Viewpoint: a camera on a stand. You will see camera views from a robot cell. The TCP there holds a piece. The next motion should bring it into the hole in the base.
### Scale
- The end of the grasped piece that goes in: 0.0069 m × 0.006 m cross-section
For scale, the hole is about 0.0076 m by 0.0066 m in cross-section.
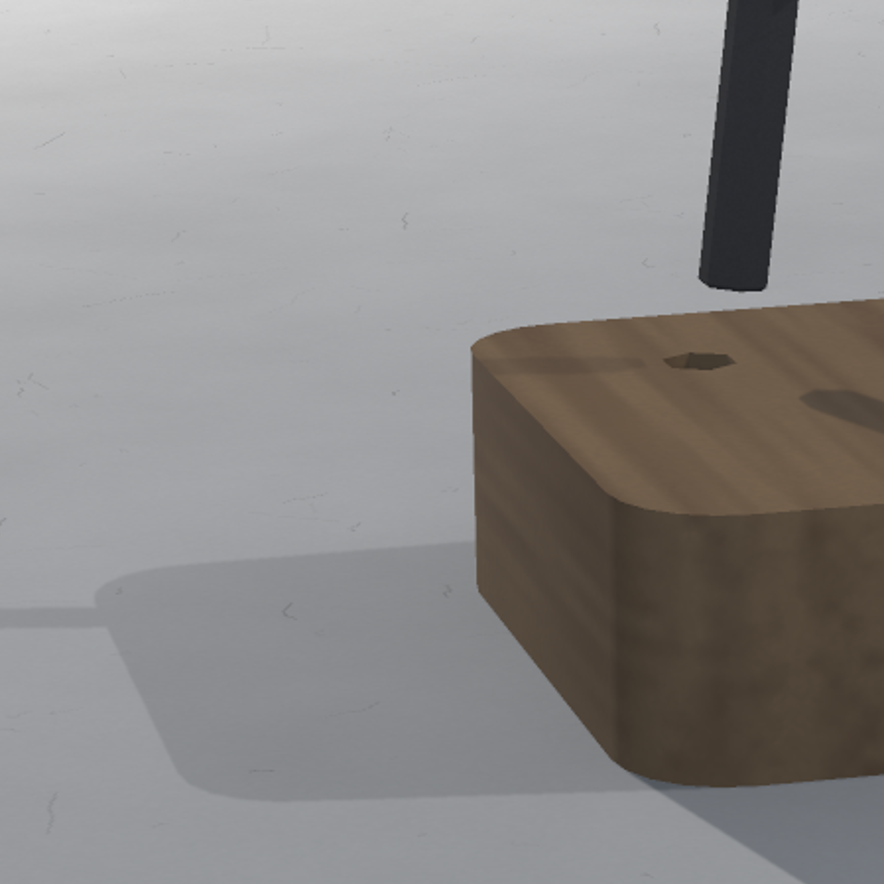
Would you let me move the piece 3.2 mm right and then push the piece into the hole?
No. That move goes the wrong way. Swing the piece's upper end 6.6° left and 4.2° toward the camera, pivoting on its bottom. Move the piece 3.2 mm left. Then guide it straight in.
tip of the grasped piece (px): [732, 286]
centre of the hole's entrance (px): [699, 361]
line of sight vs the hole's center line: 76.2°
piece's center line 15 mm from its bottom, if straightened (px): [730, 135]
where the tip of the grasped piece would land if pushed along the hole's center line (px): [732, 361]
